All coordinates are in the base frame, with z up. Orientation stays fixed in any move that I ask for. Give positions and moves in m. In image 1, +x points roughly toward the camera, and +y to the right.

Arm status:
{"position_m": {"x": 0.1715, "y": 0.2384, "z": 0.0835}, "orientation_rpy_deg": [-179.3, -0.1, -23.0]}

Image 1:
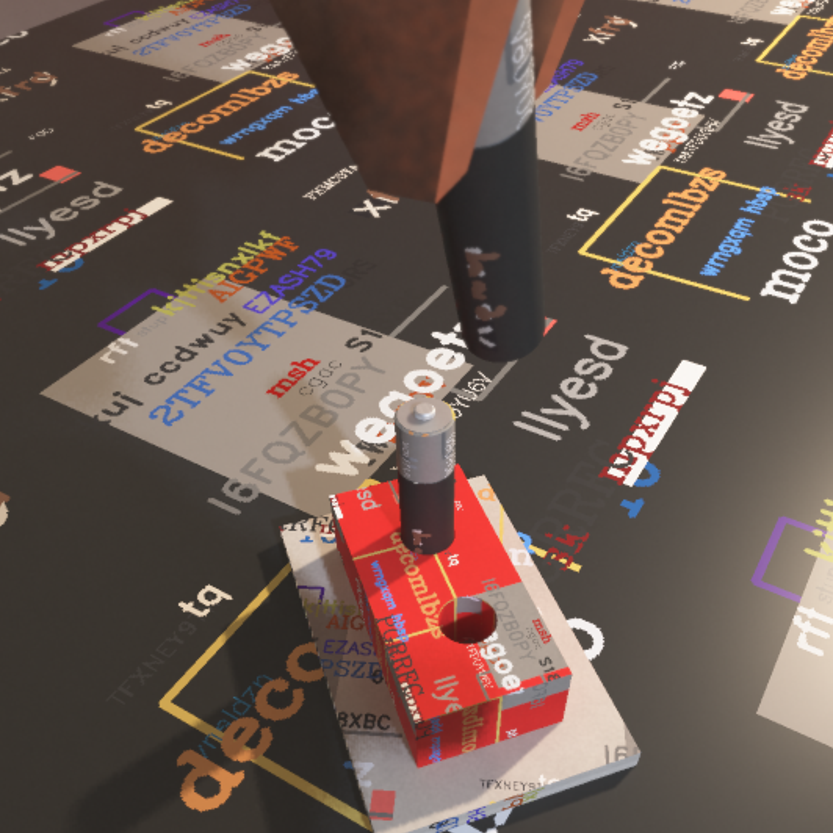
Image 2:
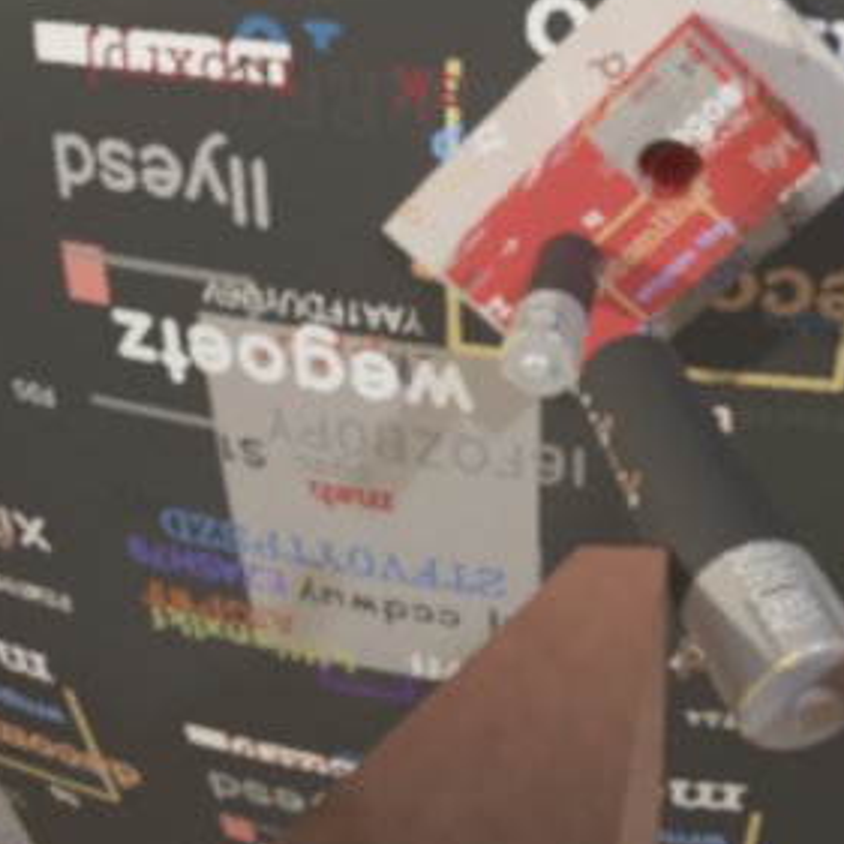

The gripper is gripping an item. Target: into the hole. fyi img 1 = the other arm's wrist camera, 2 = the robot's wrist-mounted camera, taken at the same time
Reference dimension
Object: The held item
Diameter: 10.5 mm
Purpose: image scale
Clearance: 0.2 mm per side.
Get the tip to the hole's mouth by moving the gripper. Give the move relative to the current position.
{"x": -0.0013, "y": -0.0034, "z": -0.0621}
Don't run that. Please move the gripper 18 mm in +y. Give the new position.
{"x": 0.1715, "y": 0.2564, "z": 0.0835}
